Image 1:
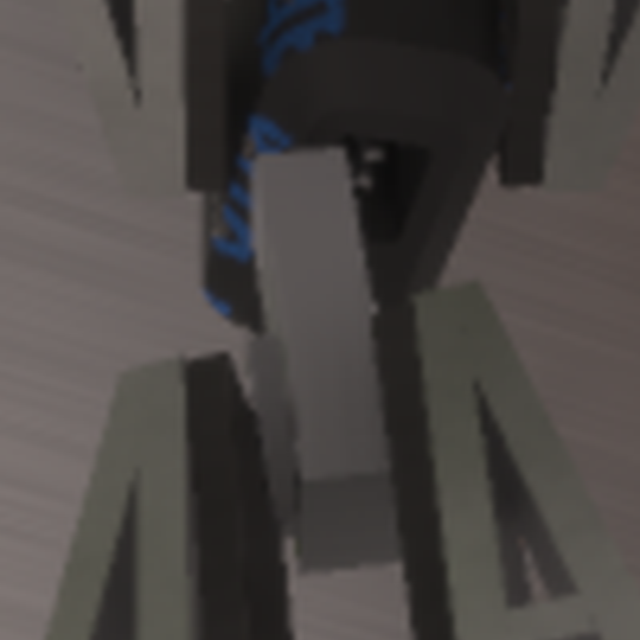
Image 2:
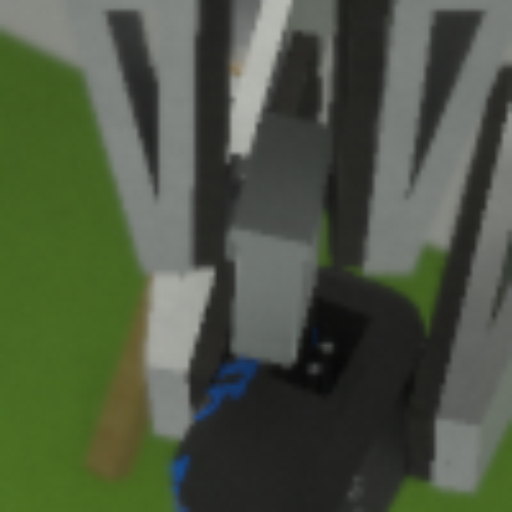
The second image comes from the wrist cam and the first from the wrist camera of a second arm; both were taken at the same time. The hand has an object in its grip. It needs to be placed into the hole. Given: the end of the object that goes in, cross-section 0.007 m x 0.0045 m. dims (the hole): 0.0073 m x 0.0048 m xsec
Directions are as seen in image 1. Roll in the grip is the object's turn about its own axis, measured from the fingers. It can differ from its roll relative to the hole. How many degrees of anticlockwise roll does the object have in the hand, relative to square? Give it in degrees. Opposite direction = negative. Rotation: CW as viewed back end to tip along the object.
-14.1

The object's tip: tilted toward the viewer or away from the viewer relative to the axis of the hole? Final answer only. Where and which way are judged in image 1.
toward

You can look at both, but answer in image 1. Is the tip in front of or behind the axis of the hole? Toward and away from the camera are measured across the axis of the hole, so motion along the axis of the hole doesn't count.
in front

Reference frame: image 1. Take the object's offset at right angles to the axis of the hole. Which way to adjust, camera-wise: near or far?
Far.

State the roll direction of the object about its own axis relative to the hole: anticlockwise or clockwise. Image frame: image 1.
anticlockwise

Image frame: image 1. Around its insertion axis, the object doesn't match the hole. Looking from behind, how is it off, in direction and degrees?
Counter-clockwise by 13.3°

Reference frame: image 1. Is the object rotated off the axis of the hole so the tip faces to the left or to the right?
left

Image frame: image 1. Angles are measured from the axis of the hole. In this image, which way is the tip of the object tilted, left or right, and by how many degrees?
Left, 6.7 degrees

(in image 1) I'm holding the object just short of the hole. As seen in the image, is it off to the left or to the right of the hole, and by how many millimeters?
To the left, 3.5 mm
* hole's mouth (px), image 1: (369, 191)
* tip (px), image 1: (297, 191)
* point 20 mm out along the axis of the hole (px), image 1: (382, 523)
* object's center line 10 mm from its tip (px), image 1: (326, 361)
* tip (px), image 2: (272, 317)
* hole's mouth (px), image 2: (319, 346)
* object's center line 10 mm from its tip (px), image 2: (279, 247)
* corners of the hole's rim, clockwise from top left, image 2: (311, 294), (373, 317), (328, 399), (265, 374)
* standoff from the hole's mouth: 0.9 mm
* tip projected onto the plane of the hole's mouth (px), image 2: (273, 325)
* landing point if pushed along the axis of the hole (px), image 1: (297, 177)
